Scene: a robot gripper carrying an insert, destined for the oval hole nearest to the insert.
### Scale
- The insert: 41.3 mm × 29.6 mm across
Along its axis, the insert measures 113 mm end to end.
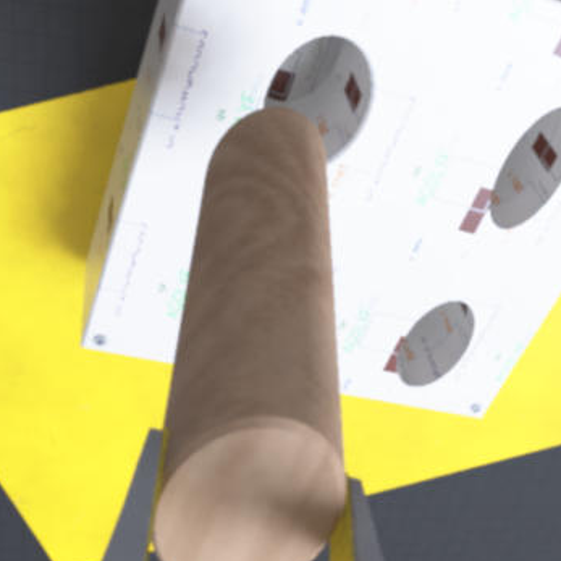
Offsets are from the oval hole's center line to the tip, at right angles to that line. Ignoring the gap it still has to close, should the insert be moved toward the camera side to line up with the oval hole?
No
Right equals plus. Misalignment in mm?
-18.7 mm
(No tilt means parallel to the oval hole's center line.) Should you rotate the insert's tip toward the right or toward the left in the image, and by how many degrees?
Toward the left, 7°
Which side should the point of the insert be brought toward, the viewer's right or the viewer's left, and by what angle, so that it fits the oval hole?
The viewer's left, 7°
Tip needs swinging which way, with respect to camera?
Toward the camera.
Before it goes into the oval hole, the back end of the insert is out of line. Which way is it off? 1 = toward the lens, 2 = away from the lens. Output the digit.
1
